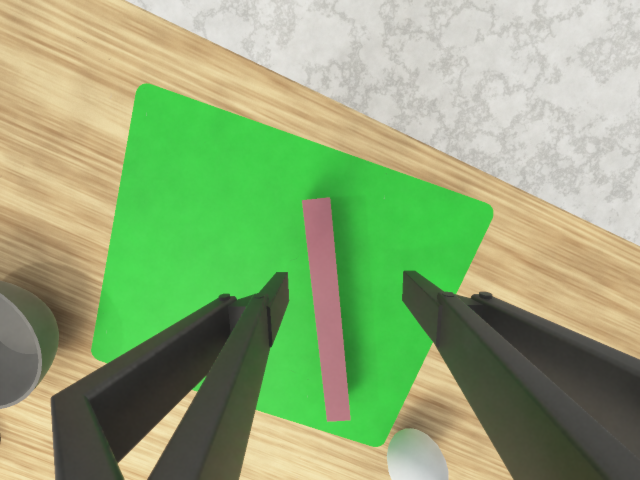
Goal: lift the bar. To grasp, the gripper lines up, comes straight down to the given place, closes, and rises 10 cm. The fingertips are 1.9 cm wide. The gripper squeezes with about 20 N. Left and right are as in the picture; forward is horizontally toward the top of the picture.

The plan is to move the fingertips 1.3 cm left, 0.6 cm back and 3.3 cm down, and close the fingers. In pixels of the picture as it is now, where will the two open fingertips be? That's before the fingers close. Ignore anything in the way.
[278, 277] and [369, 276]

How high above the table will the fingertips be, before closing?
3.4 cm

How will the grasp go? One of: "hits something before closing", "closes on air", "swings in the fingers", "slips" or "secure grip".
closes on air
